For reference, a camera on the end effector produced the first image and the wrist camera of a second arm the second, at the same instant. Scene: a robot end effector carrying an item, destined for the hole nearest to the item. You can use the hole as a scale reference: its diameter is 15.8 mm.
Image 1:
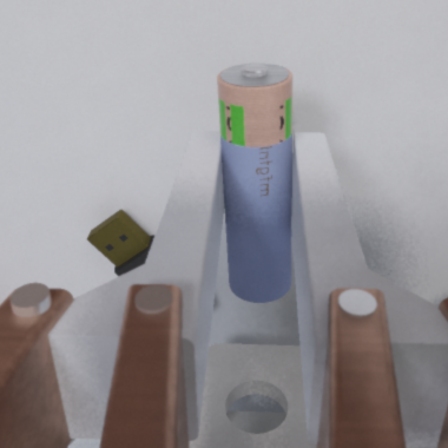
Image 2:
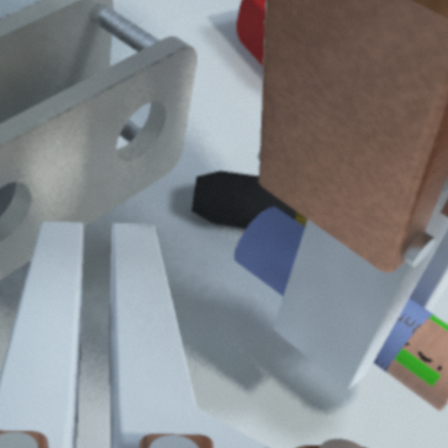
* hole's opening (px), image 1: (256, 405)
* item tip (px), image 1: (260, 282)
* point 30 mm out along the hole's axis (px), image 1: (258, 315)
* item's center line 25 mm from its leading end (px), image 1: (257, 188)
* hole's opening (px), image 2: (141, 132)
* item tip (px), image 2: (254, 234)
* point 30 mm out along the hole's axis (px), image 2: (239, 204)
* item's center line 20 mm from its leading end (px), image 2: (331, 288)
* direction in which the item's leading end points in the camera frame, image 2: [-0.69, -0.57, 0.44]
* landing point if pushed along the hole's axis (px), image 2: (139, 147)
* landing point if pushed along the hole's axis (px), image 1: (257, 390)

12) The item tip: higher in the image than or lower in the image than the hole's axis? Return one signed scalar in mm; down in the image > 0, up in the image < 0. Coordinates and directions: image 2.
3

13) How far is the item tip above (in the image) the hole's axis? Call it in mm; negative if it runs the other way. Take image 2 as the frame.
-3

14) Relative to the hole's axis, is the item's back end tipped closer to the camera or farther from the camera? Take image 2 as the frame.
farther

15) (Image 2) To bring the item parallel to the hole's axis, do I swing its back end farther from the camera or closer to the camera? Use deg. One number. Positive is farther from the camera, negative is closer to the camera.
-1.6

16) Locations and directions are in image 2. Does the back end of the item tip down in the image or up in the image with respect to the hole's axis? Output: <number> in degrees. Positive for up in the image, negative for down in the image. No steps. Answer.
1.6

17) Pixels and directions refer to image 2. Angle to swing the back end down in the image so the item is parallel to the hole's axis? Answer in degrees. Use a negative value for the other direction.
1.6

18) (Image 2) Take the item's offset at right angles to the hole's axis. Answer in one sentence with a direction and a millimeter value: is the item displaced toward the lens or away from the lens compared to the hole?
It is displaced 3 mm away from the lens.

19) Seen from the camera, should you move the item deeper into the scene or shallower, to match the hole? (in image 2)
Shallower
